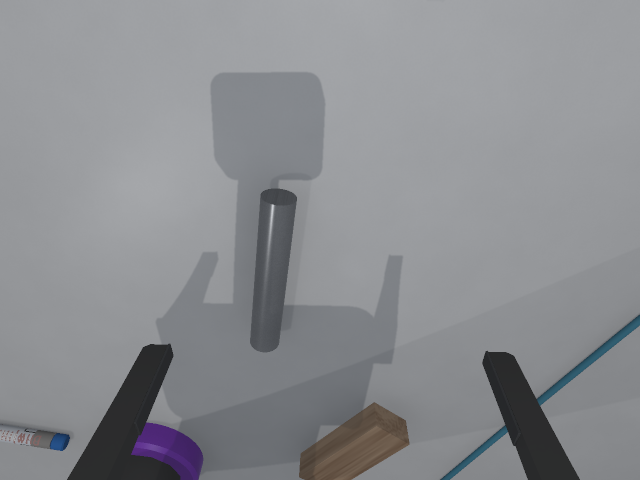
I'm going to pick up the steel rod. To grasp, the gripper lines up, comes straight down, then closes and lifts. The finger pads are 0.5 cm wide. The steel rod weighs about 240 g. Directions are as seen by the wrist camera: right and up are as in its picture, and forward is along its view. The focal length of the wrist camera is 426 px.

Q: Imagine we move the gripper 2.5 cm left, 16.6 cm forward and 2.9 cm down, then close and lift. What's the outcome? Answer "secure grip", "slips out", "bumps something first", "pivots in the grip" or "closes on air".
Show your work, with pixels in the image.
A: Open fingertips: (221, 328) and (348, 331)
Their height above the table: 0.4 cm
Way in: clear.
The fingers overlap it by 1.5 cm from their tips.
Width at the pads: 1.8 cm
Once gripped, the pads press on it head-on.
Weight: about 240 g
Center of mass: (270, 277), 4.8 cm horizontally from the middle of where it's gripped
The pads can hold that.
Answer: secure grip

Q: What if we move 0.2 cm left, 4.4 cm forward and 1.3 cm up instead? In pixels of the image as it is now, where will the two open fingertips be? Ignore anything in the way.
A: (206, 285) and (432, 289)

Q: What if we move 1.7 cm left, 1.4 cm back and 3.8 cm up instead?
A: (78, 205) and (432, 211)

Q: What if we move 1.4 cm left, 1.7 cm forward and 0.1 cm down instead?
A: (147, 336) and (417, 343)

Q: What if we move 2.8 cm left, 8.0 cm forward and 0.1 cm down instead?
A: (171, 306) and (354, 310)
